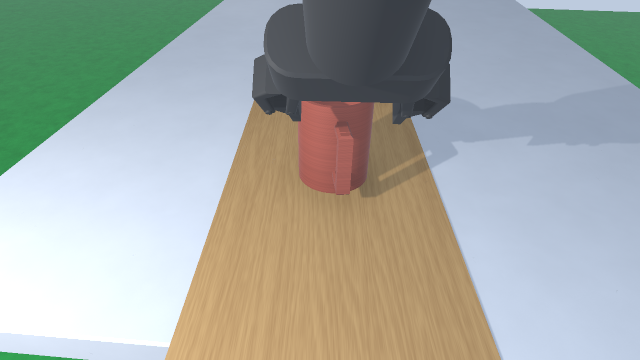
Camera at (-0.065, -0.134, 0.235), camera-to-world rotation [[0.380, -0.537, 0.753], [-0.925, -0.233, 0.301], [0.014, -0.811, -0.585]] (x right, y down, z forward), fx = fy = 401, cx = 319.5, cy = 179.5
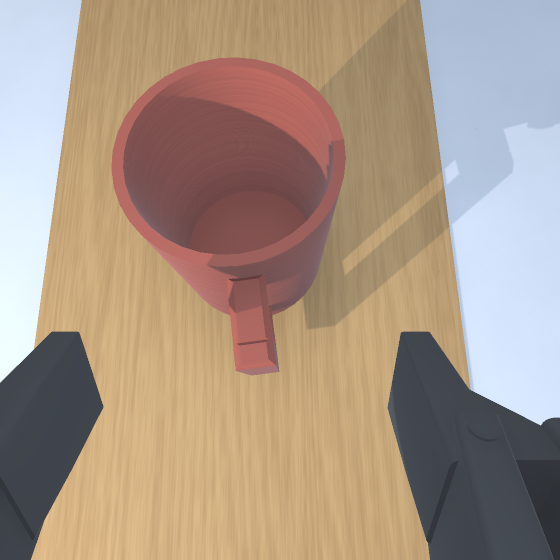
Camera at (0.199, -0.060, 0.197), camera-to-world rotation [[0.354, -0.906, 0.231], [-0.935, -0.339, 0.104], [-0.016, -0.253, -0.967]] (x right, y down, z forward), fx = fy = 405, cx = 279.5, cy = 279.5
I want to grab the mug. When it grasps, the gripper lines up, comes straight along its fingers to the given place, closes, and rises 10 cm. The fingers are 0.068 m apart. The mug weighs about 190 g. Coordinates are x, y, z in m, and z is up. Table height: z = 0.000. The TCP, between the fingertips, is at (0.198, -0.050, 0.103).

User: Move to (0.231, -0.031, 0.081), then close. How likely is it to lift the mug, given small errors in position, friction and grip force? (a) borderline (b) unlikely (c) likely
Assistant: a
